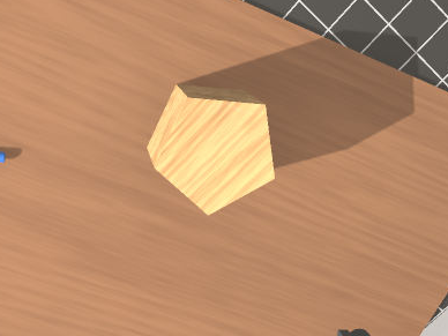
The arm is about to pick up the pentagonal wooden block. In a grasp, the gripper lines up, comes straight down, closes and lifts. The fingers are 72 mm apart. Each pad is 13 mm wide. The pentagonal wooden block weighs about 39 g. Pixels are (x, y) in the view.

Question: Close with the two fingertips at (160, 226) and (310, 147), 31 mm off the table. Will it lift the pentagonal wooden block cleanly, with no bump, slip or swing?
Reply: Yes.
